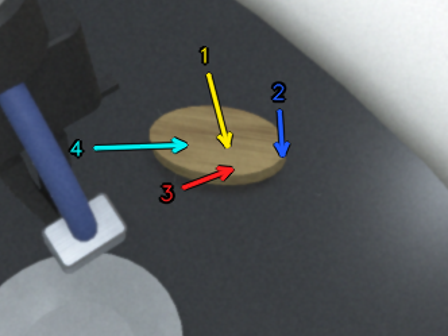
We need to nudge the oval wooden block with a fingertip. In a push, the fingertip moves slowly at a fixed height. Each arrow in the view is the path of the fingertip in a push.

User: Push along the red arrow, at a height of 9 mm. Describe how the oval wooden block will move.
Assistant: It slides, and turns counterclockwise by about 25° (seen from above).
